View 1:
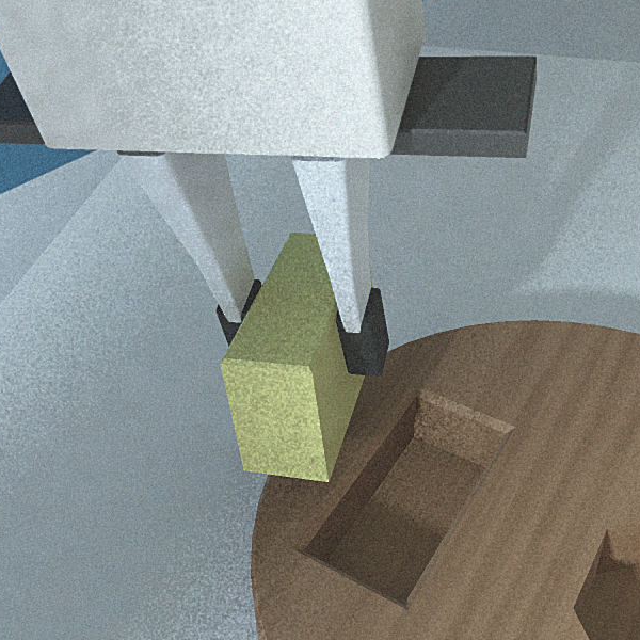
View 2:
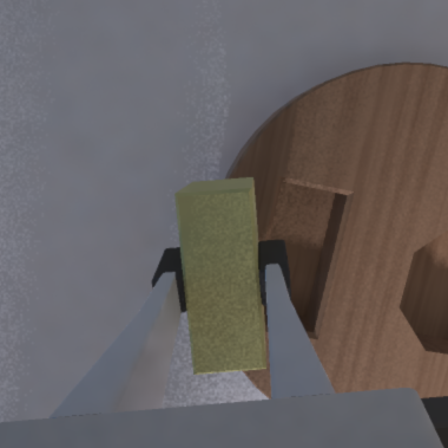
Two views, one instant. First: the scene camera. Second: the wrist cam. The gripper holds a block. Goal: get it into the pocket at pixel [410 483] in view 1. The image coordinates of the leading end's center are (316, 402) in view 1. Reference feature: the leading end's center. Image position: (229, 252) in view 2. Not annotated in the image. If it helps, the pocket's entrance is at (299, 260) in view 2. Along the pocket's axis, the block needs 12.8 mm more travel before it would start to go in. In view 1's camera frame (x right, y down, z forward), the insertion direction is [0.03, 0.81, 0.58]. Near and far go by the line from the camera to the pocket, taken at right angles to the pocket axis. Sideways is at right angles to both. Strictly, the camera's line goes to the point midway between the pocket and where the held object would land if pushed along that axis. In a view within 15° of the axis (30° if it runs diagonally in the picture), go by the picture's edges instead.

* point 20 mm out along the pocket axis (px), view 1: (413, 430)
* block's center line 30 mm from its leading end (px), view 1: (302, 312)
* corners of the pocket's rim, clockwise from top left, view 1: (416, 391), (506, 428), (404, 599), (303, 546)
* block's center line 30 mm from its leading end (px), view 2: (223, 278)
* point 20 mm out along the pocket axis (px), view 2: (309, 277)
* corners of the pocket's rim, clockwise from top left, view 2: (282, 182), (348, 195), (314, 334), (250, 324)
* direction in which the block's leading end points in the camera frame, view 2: [-0.03, -0.14, 0.99]
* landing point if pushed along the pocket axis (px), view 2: (228, 243)
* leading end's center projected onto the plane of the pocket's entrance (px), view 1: (317, 435)
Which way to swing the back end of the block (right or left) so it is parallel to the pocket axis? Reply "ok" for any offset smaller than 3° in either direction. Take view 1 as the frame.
right
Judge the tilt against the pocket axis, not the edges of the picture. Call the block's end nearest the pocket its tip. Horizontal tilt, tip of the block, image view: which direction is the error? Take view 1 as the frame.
Right
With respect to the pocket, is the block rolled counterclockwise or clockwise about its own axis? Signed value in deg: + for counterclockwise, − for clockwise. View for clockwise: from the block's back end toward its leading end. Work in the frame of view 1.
17
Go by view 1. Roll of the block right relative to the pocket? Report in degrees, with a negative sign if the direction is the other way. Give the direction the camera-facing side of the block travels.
17
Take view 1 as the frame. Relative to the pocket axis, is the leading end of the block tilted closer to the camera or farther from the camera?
closer
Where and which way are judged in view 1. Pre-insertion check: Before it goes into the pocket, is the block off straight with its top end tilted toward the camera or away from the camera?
Its top end is tilted 3° away from the camera.
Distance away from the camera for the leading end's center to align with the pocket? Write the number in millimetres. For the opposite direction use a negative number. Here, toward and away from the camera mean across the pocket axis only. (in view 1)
-16
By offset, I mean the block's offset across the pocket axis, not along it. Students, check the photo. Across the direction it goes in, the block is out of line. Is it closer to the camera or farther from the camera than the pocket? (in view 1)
Farther
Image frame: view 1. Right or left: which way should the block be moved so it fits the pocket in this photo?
right
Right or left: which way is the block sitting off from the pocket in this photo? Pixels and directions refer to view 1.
left
